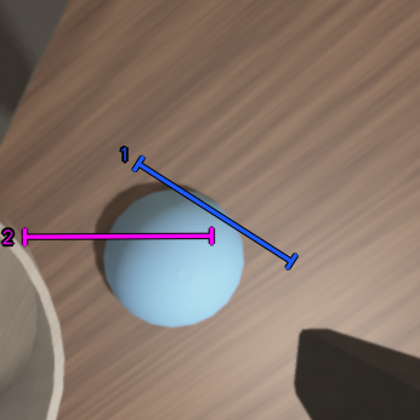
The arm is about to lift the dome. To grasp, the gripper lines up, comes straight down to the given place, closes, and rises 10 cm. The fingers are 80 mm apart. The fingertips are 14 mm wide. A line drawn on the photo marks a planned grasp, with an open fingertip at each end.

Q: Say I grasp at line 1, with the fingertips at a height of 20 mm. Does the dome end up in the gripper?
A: No
